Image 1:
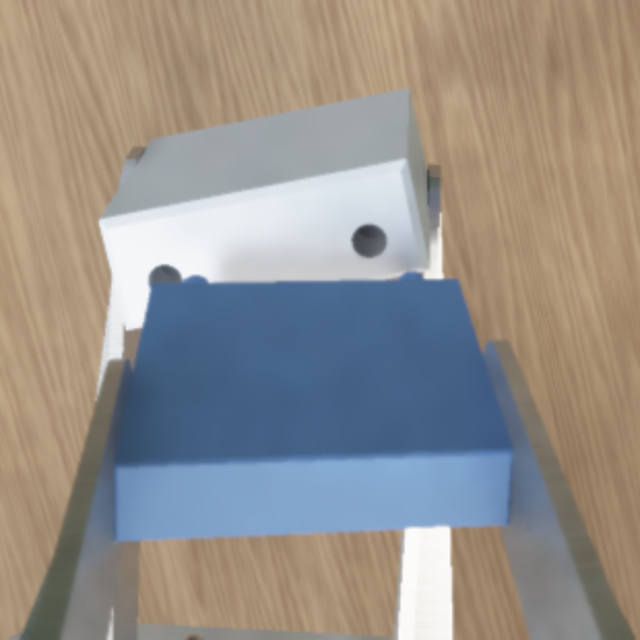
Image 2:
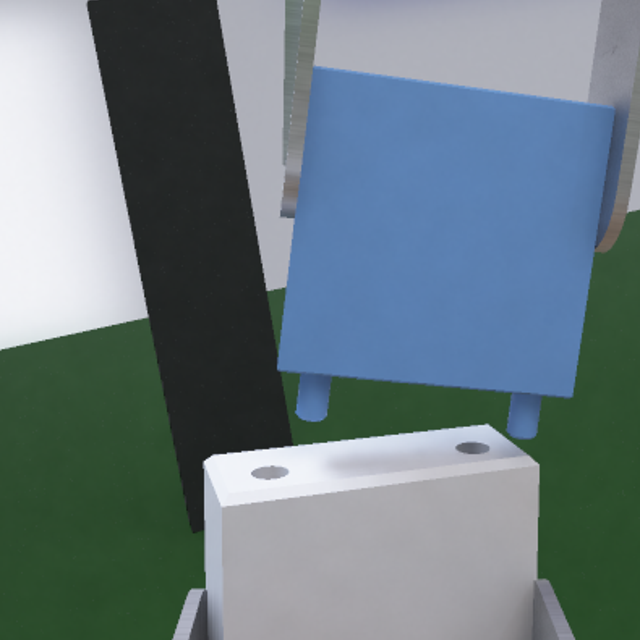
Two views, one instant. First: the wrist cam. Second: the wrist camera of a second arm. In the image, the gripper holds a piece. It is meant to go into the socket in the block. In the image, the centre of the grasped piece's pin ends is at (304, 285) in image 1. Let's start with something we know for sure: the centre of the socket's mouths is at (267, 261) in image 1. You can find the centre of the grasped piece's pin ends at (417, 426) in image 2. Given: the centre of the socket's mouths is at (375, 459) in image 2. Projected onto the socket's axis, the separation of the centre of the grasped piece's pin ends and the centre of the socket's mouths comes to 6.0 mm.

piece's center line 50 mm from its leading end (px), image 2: (456, 131)
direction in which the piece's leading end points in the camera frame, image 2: [-0.13, 0.99, 0.10]
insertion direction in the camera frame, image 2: [-0.01, 0.99, 0.11]
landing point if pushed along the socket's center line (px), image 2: (417, 461)
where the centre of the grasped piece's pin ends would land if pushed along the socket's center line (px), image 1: (307, 270)

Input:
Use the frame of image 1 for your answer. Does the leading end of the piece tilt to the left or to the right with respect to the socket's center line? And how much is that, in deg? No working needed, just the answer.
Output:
left, 7°

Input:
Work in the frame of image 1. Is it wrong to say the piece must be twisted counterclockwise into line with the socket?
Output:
No

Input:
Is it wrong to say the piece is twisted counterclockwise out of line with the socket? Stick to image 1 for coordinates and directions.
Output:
Yes

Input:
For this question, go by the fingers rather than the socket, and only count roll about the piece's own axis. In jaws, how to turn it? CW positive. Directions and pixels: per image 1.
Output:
-2°

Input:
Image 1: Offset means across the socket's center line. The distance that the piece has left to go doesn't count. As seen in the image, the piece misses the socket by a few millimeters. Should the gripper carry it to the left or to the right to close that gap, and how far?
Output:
To the left, 7 mm
